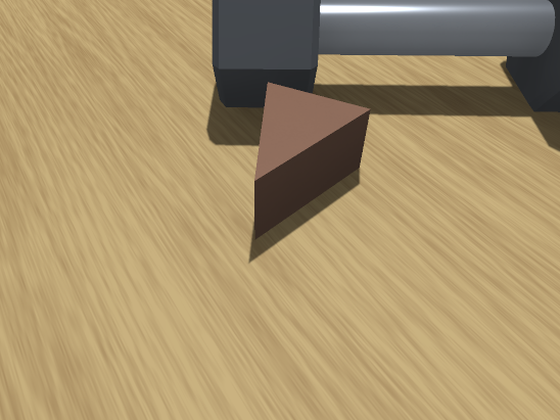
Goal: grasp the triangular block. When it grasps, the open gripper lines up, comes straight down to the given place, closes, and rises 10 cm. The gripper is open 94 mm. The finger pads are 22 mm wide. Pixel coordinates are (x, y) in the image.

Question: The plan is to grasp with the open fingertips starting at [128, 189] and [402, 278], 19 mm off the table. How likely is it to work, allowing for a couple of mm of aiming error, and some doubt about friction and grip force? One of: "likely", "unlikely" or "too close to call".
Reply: too close to call
